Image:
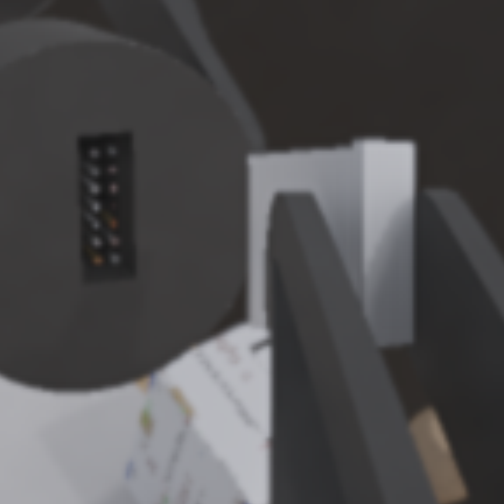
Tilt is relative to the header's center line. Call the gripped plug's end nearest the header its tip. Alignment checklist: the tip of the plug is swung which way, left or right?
left
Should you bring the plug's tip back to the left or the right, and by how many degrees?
The right, 16°
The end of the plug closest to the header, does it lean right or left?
It leans left.
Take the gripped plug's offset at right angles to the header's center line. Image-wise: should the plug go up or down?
Down
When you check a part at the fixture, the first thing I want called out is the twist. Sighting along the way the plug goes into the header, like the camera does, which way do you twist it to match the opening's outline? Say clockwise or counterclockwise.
counterclockwise
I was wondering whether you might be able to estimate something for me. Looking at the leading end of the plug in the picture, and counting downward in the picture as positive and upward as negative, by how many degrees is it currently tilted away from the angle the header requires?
+13°
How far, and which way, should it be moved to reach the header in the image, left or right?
15.9 mm left
